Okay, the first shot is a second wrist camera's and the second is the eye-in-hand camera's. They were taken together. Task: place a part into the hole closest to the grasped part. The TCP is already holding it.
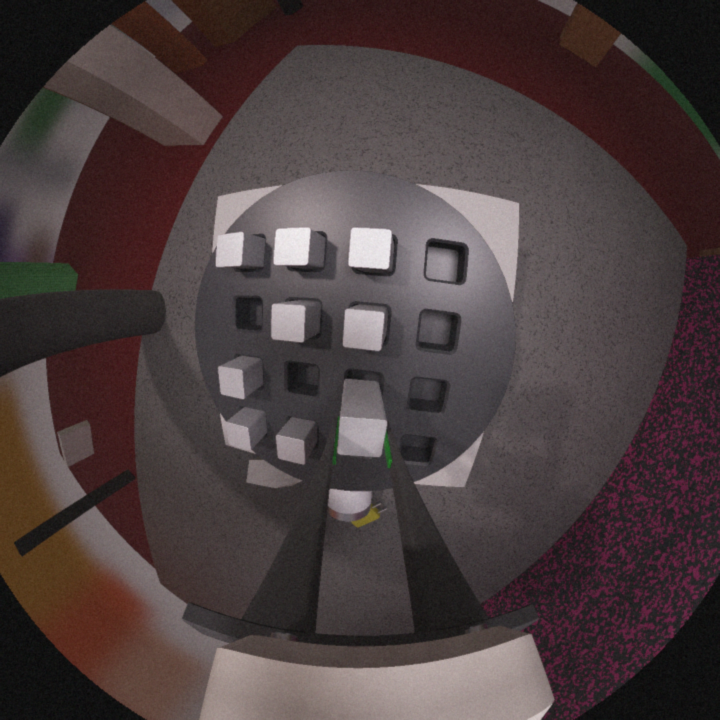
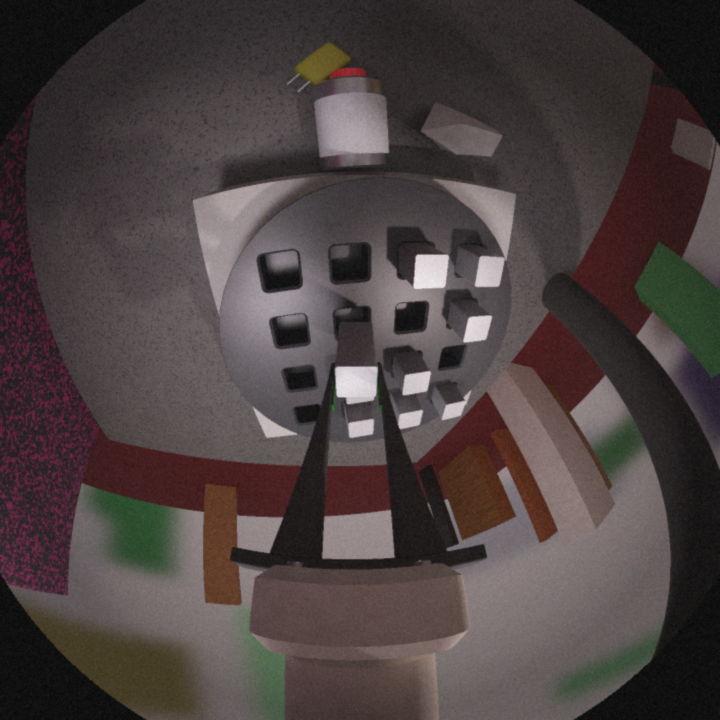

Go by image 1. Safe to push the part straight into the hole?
No. Swing the part's rear end 10° left, pivoting on its tip. Shift the part 0.0013 m farther from the camera. Then slide it straight in.
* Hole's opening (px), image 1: (363, 389)
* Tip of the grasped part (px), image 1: (360, 395)
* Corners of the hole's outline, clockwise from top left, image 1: (347, 370), (382, 374), (378, 407), (345, 402)
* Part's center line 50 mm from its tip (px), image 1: (361, 437)
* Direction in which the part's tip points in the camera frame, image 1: [-0.01, -0.30, 0.95]
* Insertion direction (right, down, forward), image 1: [0.16, -0.27, 0.95]
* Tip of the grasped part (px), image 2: (356, 335)
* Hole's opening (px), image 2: (352, 324)
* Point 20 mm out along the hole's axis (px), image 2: (357, 337)
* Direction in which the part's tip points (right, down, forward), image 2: [-0.02, -0.60, 0.80]
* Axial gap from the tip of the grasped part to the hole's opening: 0.0151 m
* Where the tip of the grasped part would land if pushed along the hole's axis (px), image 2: (352, 325)
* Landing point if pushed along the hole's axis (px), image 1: (363, 387)
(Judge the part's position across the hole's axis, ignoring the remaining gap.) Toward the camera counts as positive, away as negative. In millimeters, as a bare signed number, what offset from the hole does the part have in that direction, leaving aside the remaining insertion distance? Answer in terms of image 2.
-1.2
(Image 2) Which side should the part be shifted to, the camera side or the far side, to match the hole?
The camera side, 1.2 mm.
